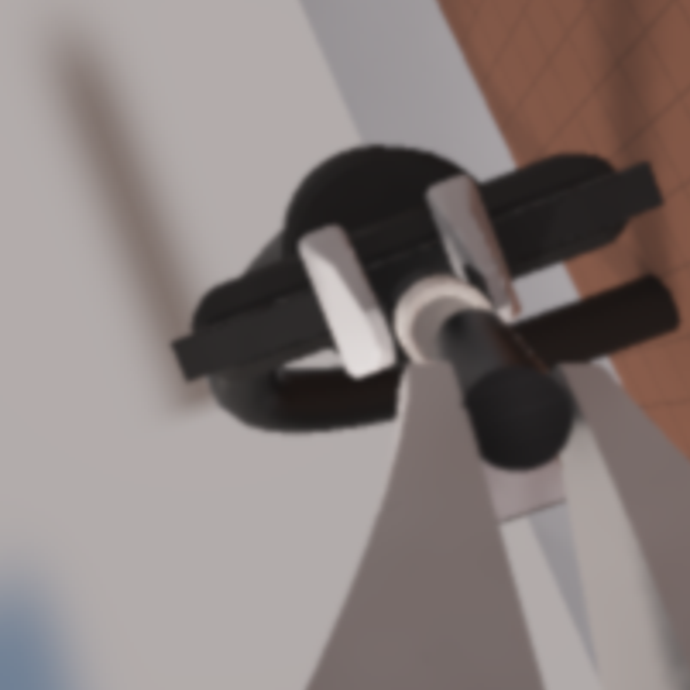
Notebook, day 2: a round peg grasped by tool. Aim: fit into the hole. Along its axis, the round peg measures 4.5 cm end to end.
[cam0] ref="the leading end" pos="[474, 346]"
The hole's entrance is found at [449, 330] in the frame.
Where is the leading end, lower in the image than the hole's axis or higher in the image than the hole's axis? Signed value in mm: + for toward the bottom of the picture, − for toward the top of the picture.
-2
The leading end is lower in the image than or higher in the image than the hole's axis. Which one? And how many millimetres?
Higher, 2 mm
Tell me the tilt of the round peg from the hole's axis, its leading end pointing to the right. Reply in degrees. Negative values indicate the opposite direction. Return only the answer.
4.9
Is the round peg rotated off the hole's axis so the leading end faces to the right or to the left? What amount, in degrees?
Right, 4.9°
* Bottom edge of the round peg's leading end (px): [473, 385]
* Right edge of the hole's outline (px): [486, 331]
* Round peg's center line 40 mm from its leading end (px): [510, 408]
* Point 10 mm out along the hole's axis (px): [459, 341]
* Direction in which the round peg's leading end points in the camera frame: [0.18, -0.10, 0.98]
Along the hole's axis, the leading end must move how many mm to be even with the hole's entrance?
Unclear at this size: about 21 to 42 mm. A closer look would help.
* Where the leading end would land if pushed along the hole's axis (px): [450, 319]
